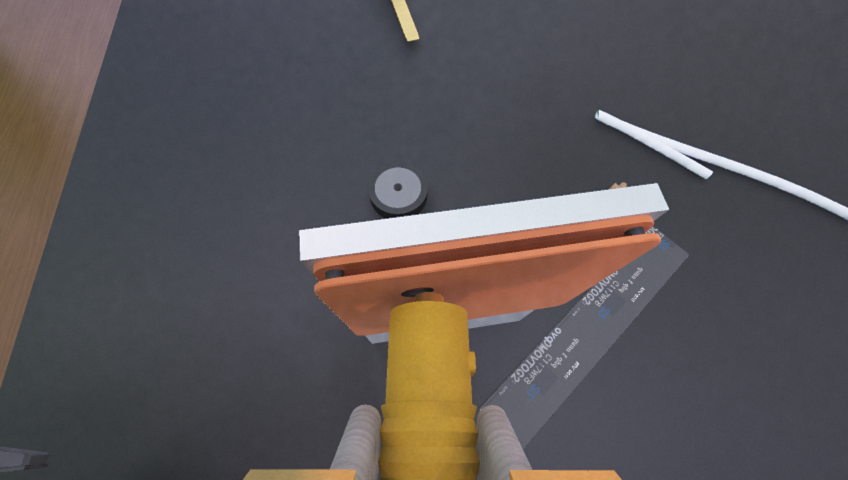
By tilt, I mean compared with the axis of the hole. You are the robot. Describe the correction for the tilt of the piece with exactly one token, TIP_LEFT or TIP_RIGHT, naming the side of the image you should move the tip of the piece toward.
TIP_LEFT
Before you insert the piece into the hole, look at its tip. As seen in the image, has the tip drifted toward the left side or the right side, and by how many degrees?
The right side, 8.8 degrees
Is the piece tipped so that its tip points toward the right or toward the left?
Its tip points toward the right.
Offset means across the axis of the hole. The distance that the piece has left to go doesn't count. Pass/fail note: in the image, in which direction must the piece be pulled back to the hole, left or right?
Left
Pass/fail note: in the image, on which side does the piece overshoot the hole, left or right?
Right
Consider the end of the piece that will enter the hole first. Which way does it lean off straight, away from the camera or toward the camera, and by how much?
Away from the camera, 7.6°
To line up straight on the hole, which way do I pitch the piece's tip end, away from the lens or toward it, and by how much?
Toward the lens, 7.6°
